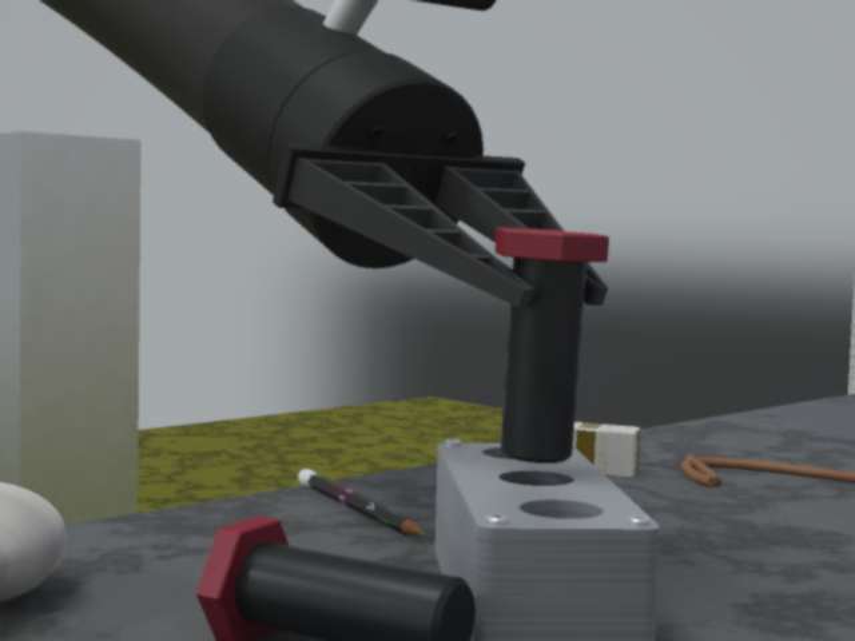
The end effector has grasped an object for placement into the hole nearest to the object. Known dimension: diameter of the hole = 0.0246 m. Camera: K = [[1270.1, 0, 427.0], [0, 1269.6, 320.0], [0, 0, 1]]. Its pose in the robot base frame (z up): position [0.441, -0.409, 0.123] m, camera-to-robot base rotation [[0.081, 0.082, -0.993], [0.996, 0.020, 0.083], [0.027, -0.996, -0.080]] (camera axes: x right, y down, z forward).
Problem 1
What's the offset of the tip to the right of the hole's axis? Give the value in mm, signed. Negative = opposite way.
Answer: -0.4

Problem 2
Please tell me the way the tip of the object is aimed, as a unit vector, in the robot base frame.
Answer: [-0.03, -0.03, -1.00]

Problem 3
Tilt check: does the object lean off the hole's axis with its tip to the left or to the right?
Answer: left

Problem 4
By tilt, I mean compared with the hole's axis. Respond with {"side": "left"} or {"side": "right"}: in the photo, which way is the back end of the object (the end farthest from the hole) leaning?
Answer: {"side": "right"}

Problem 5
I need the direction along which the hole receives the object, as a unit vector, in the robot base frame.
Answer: [0.00, 0.00, -1.00]

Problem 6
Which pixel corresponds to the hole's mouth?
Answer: (536, 478)

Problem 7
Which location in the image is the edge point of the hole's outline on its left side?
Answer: (498, 476)

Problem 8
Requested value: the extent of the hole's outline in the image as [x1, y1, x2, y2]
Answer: [498, 470, 574, 486]

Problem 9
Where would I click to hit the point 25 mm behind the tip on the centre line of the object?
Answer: (541, 380)

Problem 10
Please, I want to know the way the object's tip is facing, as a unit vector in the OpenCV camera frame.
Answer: [-0.06, 0.99, 0.10]

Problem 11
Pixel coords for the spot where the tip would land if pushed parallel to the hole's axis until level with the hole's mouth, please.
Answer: (535, 476)

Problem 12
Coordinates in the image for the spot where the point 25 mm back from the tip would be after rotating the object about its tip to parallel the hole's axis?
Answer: (538, 380)
